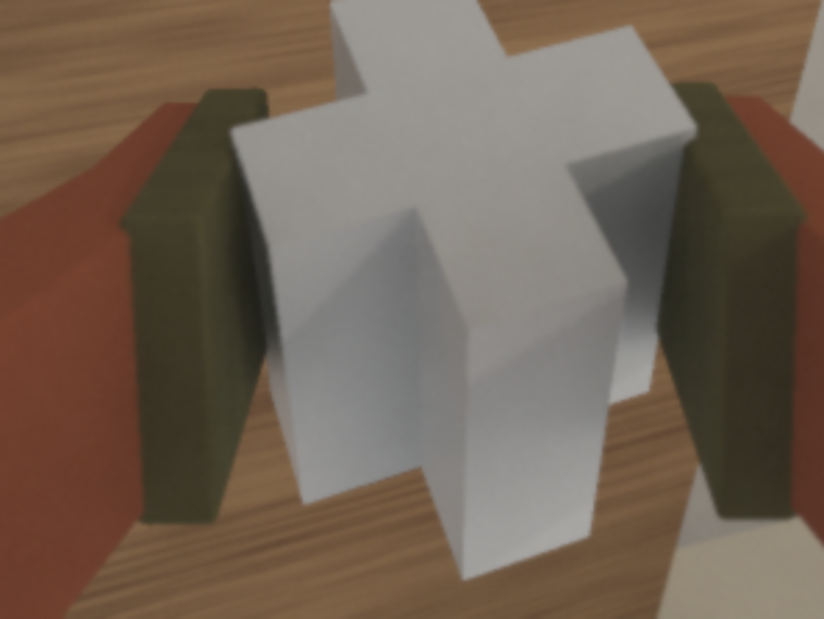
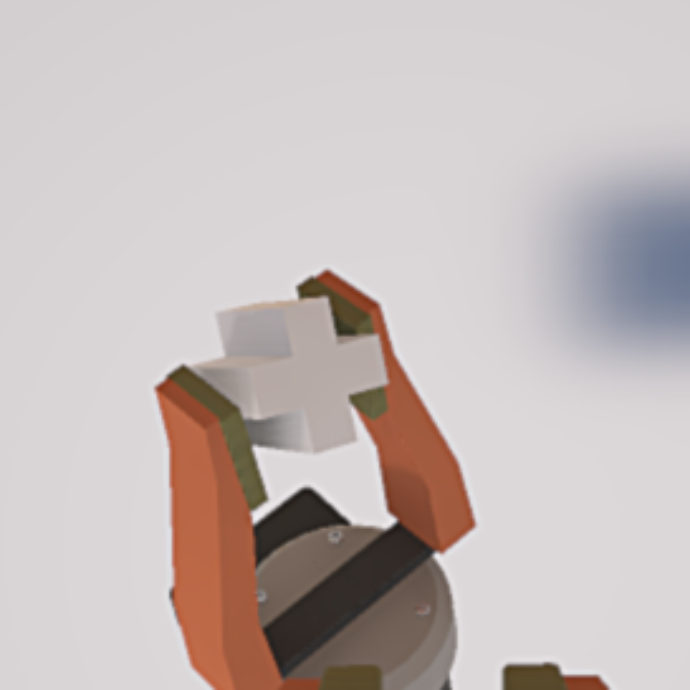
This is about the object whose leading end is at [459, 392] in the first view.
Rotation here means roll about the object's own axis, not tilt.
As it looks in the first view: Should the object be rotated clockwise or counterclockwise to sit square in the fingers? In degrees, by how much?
Clockwise, 19°
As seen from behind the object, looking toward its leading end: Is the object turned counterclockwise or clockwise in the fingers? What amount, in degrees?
Counterclockwise, 19°
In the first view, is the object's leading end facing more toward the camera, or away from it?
Away
